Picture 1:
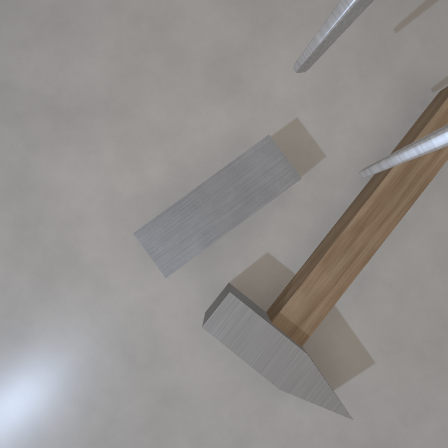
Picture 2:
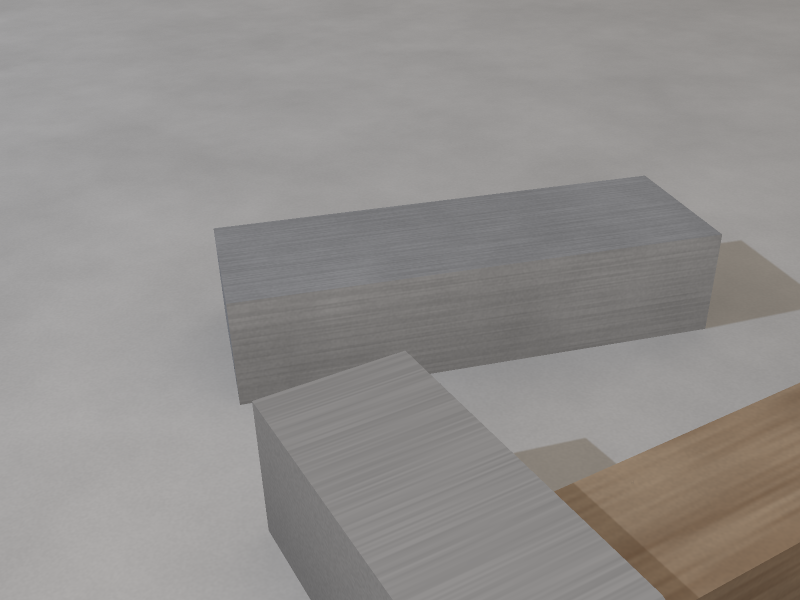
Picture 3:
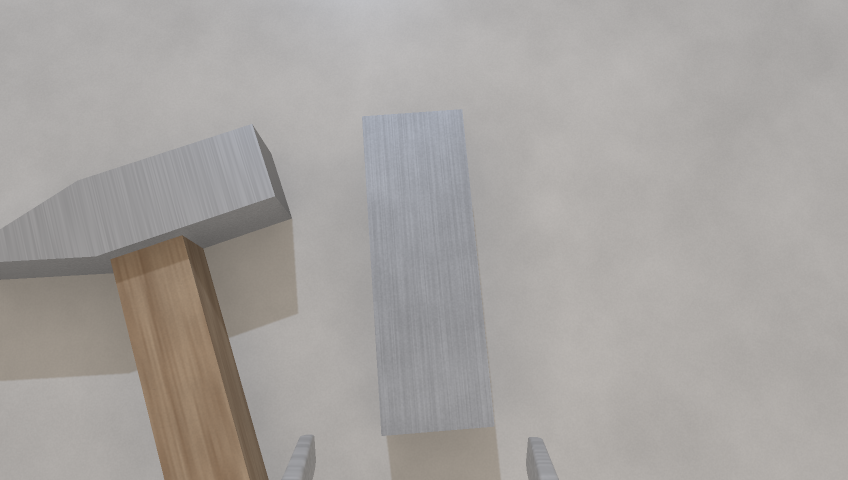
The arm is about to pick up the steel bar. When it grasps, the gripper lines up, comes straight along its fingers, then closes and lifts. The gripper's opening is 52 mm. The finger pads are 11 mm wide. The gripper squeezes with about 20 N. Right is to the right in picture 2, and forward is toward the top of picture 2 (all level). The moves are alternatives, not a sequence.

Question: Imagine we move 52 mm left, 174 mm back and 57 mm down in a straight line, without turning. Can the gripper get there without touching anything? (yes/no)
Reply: yes

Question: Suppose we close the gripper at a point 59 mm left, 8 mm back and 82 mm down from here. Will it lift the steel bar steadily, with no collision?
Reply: Yes.

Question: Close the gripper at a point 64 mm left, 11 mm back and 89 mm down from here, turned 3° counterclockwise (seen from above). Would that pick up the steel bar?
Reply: Yes

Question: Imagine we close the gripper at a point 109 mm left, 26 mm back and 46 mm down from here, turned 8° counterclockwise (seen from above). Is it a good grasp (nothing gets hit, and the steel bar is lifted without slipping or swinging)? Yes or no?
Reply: No

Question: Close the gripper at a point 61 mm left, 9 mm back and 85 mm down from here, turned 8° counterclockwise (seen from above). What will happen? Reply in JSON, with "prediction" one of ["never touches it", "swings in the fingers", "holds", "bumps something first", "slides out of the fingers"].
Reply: {"prediction": "holds"}

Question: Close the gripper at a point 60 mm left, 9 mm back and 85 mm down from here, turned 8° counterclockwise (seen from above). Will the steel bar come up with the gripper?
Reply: Yes.
